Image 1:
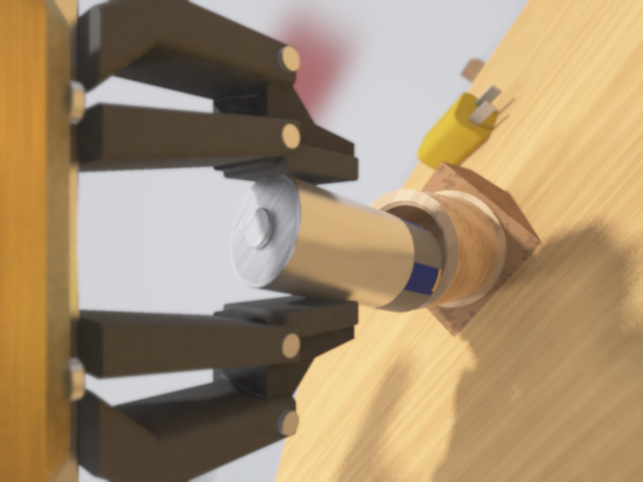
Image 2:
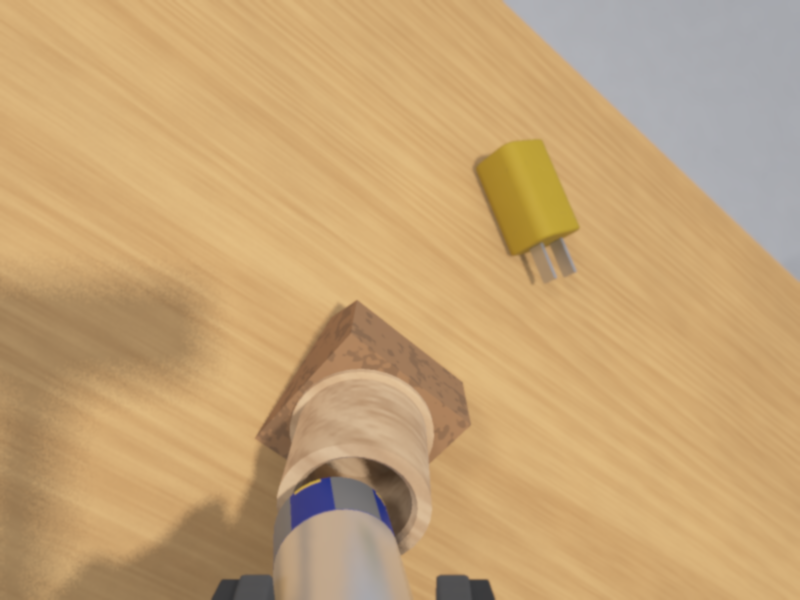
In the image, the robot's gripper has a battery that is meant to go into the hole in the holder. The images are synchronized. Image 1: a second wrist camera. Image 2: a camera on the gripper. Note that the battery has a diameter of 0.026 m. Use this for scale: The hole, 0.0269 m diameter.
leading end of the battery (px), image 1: (403,267)
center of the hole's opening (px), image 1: (401,250)
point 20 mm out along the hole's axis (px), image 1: (360,251)
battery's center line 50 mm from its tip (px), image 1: (261,228)
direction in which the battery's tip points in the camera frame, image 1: [0.73, 0.21, 0.65]
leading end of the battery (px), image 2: (331,526)
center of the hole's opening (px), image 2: (354,508)
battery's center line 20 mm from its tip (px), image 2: (341,590)
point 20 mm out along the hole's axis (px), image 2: (347,580)
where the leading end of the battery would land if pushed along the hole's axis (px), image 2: (333,517)
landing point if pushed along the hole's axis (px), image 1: (408,267)

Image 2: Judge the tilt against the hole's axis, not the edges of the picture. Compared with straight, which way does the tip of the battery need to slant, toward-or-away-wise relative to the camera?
Toward the camera

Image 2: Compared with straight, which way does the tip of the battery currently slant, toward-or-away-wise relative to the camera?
Away from the camera

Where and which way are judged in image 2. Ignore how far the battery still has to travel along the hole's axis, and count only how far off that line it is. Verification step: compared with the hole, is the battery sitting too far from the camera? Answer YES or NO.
YES

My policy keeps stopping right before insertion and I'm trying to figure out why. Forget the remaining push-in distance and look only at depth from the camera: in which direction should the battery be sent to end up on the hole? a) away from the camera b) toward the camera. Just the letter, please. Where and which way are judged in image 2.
b

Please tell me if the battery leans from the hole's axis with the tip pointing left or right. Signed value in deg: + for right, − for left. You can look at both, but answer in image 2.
-10.9

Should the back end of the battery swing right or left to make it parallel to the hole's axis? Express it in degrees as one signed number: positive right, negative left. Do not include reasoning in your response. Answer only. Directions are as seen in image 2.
-10.9

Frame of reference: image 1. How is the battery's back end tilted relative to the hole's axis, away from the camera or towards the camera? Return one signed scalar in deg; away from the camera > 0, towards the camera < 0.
6.1
